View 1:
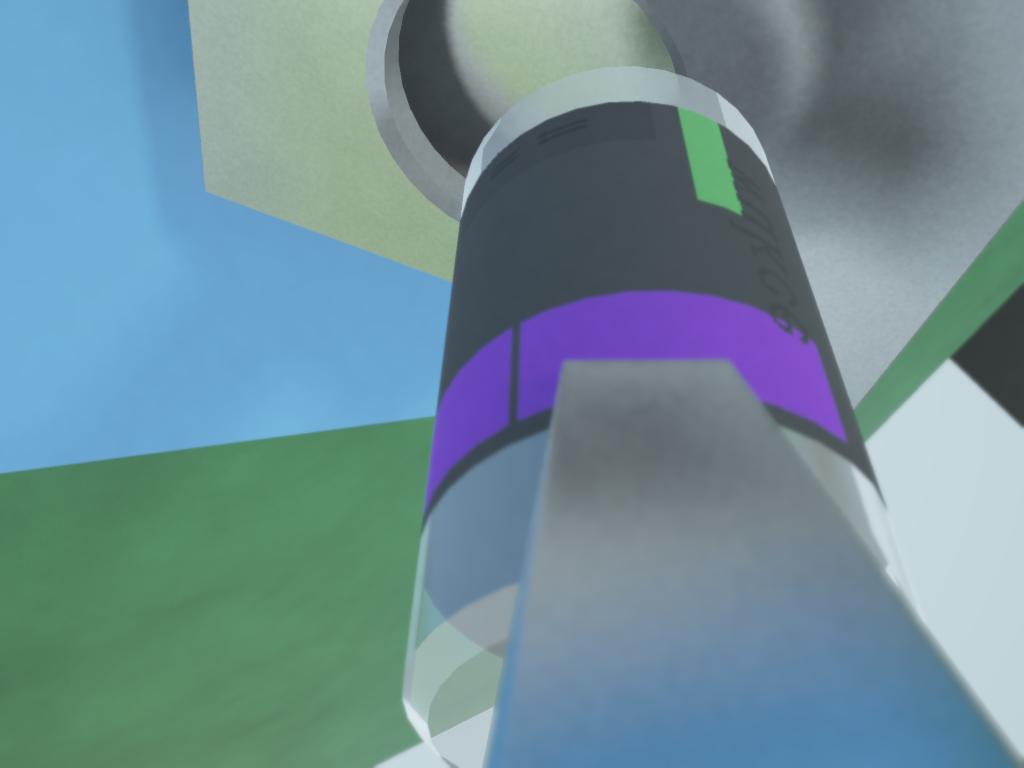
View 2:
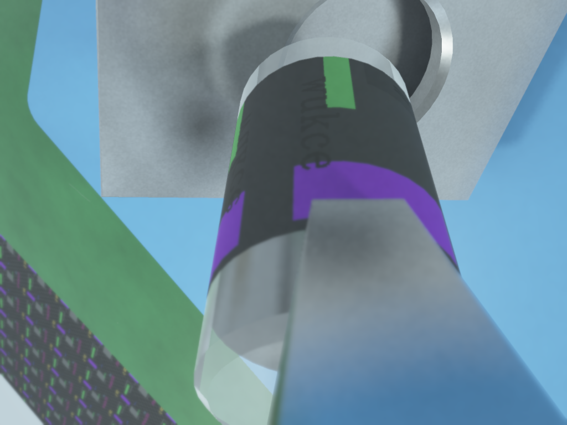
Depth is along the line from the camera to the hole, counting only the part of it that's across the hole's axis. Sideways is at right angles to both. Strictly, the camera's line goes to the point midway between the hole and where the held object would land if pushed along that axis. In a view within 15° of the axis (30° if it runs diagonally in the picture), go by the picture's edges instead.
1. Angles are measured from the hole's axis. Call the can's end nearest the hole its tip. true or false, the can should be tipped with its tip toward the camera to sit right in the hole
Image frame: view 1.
true

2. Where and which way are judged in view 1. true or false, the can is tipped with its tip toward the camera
false

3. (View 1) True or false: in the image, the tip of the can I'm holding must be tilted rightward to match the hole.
True

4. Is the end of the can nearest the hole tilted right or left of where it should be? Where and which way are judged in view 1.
left

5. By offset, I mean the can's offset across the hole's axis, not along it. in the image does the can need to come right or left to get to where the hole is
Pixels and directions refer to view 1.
left
